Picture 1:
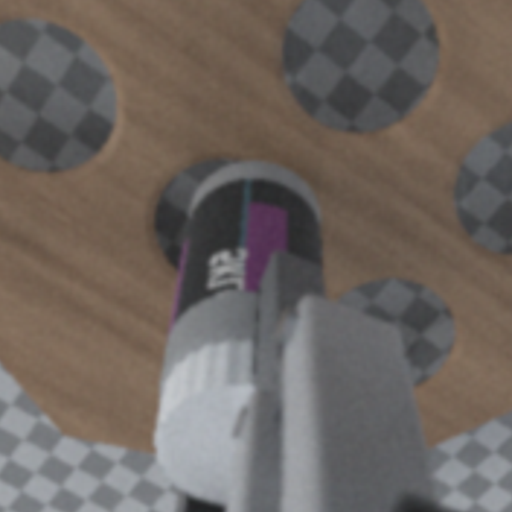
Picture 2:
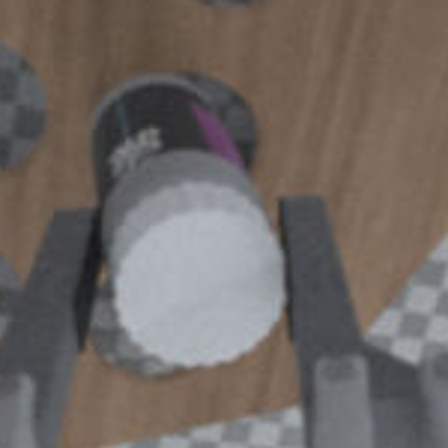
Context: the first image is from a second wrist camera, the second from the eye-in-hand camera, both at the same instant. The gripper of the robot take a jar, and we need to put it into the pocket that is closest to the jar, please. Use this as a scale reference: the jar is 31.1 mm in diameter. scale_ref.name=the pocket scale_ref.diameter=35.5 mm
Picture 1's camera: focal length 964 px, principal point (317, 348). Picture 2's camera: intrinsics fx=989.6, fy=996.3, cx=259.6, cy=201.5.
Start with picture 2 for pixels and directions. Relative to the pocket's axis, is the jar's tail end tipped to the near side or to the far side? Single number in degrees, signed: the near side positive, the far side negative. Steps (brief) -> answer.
If it were straight, the jar would be seen about 22° from end-on
It's seen about 20° from end-on
Its tail end leans 22 - 20 = 2° to the near side, so its leading end points to the far side
Final answer: 2
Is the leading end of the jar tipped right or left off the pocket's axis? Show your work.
Leading end at (154, 133)
50 mm back along its center line: (180, 218)
If it were straight, that would be at (154, 229)
The difference has a component of 26.1 px right
At about 5.17 px/mm, that's 26.1 / 5.17 = 5.0 mm
Its tail end leans asin(5.0 / 50) = 6° that way, so its leading end points left
Final answer: left
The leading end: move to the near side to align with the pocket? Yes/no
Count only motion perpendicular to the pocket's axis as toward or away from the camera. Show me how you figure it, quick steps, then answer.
Picture 2: leading end at (154, 133), pocket at (187, 143)
Picture 1: leading end at (255, 216), pocket at (226, 229)
Let g be the gap along the axis, d the offset away from picture 2's camera, and s the offset to the right in picture 2
s ≈ -7.9 mm
In picture 2 it looks -2.9 mm out along the axis: 0.38 g + 0.92 d + 0.04 s = -2.9
In picture 1 it looks -3.9 mm out along the axis: 0.42 g - 0.25 d + 0.87 s = -3.9
Solving: g = 4.3 mm, d = -4.6 mm
Final answer: no
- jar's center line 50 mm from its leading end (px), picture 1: (247, 344)
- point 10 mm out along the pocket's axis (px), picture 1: (223, 246)
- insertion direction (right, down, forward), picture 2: [-0.10, -0.43, 0.90]
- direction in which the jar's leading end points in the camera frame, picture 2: [-0.20, -0.39, 0.90]
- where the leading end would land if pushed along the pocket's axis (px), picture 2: (154, 127)
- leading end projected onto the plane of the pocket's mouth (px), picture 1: (256, 209)
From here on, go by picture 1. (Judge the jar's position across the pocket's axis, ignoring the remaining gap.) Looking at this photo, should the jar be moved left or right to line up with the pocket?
It should be moved left.
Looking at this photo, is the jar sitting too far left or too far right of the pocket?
It's sitting too far right.
